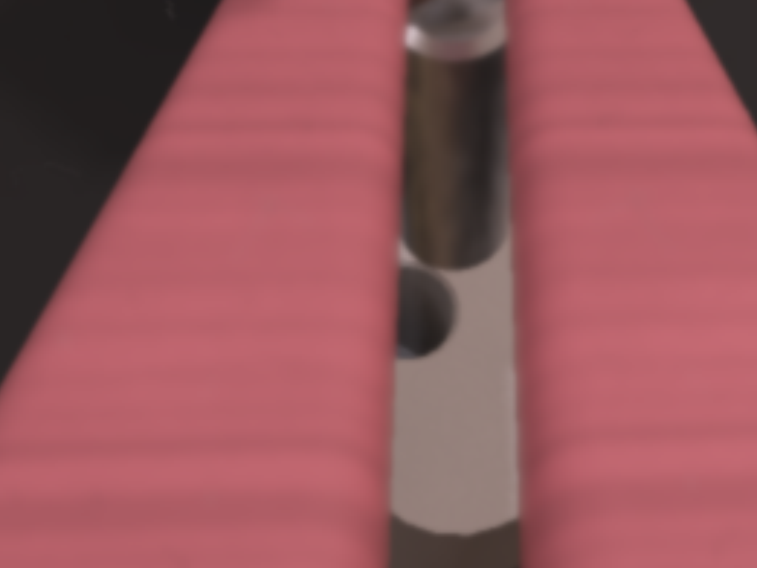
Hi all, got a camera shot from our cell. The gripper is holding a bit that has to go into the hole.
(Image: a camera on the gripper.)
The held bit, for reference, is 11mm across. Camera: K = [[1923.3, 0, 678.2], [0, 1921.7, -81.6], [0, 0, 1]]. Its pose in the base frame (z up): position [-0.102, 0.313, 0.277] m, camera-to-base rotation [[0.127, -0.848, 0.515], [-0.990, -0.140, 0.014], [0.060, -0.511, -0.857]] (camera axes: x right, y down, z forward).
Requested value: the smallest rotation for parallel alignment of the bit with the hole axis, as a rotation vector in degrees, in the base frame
[8, 2, -1]
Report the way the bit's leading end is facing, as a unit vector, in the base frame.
[-0.08, 0.03, -1.00]
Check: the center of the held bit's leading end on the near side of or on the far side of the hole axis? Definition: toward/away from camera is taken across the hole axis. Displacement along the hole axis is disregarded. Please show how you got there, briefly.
Leading end at [454, 224], hole at [405, 310]
Gap along the axis ≈ 41.3 mm
Pushed straight in, it lands at [402, 387]
Its miss has a component of 75.2 px to the near side
Scale that way ≈ 8.1 px/mm
Offset = 75.2 / 8.1 = 9.3 mm
So: Near side
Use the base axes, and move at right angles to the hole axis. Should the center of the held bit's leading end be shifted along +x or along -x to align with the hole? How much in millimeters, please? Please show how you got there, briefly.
Move right ≈ -2.3 mm, along [-0.09, -0.98, -0.15]
Move to the far side ≈ 9.3 mm, along [0.99, -0.07, -0.13]
x: -2.3 × -0.09 + 9.3 × 0.99 = 9.4 mm
So: +x, 9.4 mm
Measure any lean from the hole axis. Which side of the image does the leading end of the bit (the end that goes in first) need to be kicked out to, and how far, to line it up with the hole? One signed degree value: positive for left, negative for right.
8°
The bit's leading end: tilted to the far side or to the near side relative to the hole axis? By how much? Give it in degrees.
Far side, 3 degrees
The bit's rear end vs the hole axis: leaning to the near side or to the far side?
Near side
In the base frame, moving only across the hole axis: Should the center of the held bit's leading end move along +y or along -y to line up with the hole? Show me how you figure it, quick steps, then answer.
Move right ≈ -2.3 mm, along [-0.09, -0.98, -0.15]
Move to the far side ≈ 9.3 mm, along [0.99, -0.07, -0.13]
y: -2.3 × -0.98 + 9.3 × -0.07 = 1.6 mm
So: +y
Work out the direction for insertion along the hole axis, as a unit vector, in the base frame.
[-0.12, 0.16, -0.98]
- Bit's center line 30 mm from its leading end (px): [454, 66]
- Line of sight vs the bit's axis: 26 degrees
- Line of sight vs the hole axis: 25 degrees
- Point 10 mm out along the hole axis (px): [416, 273]
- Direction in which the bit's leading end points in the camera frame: [-0.10, 0.58, 0.81]
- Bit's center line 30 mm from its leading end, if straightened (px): [503, 65]
